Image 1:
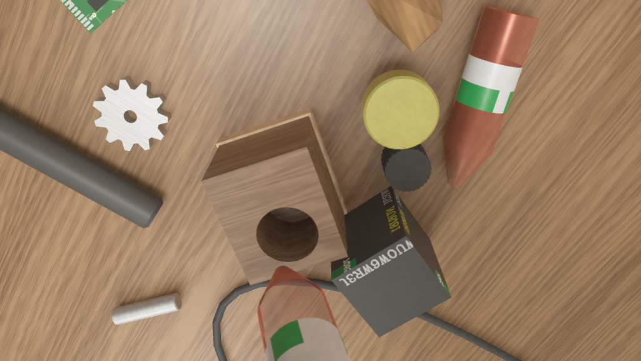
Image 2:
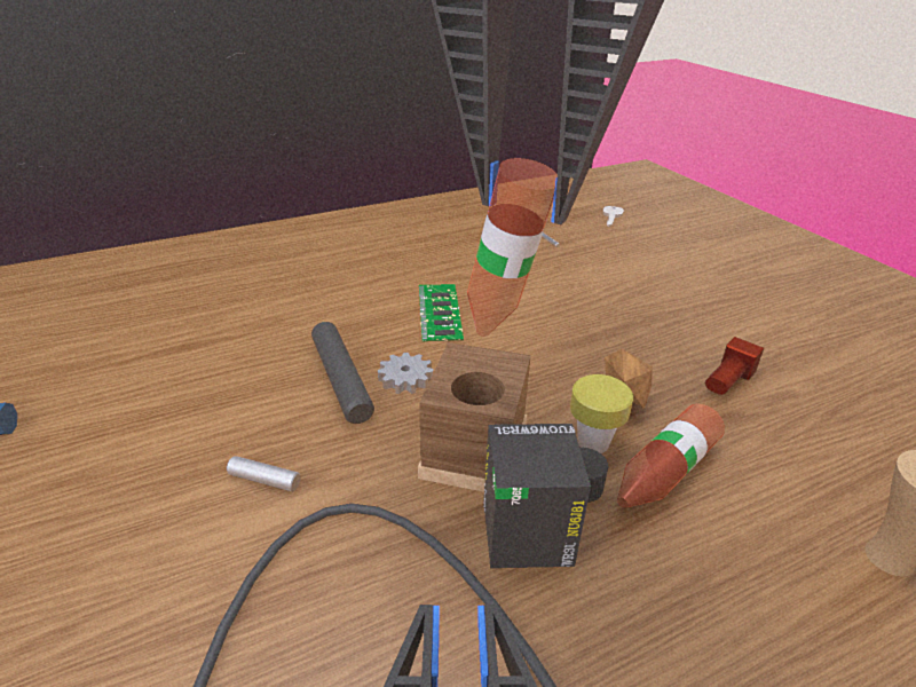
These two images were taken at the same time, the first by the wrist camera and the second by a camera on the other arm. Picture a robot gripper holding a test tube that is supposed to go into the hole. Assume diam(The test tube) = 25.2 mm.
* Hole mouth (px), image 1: [287, 235]
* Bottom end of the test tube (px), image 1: [282, 272]
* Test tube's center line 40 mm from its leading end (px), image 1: [301, 341]
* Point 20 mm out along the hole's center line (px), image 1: [284, 258]
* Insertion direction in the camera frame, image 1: [0.00, -0.40, 0.92]
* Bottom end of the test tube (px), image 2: [482, 332]
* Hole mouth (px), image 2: [477, 388]
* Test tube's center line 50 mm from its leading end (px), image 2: [507, 249]
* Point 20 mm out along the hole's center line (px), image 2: [479, 357]
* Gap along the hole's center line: 34 mm
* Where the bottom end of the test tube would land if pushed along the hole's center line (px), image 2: [480, 385]
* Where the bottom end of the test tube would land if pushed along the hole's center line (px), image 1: [287, 230]

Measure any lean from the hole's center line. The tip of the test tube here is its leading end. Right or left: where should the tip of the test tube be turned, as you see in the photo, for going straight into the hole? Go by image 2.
right

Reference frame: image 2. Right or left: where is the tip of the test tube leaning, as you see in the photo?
left

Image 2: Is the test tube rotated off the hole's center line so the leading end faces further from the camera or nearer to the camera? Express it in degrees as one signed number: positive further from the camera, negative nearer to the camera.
8

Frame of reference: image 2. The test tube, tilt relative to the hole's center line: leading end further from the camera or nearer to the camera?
Further

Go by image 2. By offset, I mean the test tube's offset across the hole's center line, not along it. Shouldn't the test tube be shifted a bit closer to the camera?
Yes

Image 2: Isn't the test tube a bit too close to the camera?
No

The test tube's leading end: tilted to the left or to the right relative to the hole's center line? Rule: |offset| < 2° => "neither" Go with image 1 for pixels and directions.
Left

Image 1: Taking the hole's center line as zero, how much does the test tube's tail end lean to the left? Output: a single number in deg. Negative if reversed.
-13

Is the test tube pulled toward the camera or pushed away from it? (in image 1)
pulled

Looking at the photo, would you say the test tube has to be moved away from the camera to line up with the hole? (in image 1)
Yes
